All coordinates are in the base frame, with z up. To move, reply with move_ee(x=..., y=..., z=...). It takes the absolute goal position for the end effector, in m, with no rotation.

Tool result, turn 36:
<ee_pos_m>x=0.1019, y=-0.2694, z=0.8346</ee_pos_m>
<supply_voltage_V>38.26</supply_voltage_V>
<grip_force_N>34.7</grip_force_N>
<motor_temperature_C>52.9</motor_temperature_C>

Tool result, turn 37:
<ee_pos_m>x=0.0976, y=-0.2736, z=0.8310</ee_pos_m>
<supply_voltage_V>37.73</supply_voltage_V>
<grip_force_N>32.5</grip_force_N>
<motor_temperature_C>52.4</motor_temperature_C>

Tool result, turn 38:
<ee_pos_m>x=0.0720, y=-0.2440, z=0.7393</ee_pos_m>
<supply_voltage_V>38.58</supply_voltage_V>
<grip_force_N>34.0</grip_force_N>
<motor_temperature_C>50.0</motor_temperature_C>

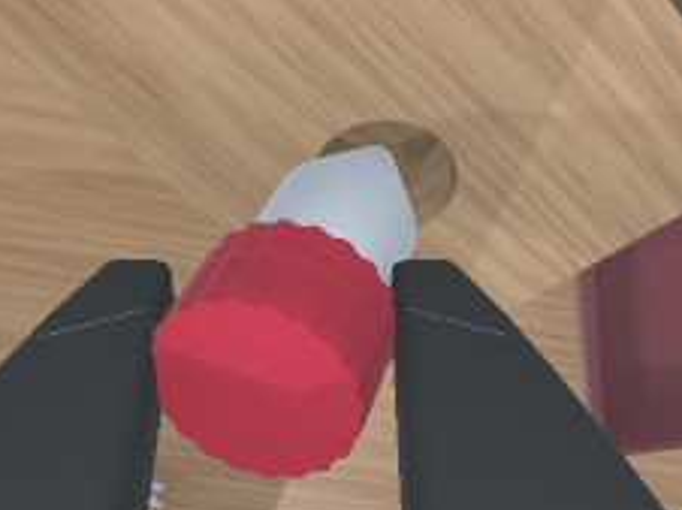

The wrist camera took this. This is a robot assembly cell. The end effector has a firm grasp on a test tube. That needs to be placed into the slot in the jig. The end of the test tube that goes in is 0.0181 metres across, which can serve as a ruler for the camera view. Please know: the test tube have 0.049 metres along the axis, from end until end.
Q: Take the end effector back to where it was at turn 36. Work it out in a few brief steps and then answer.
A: Now at x=0.0720, y=-0.2440, z=0.7393
Move by x=0.0299, y=-0.0254, z=0.0953
x: 0.0720 + 0.0299 = 0.1019
y: -0.2440 - 0.0254 = -0.2694
z: 0.7393 + 0.0953 = 0.8346
Answer: move_ee(x=0.1019, y=-0.2694, z=0.8346)
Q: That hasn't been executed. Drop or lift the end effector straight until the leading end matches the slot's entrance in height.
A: move_ee(x=0.0720, y=-0.2440, z=0.7375)
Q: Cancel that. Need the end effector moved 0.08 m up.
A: move_ee(x=0.0720, y=-0.2440, z=0.8193)
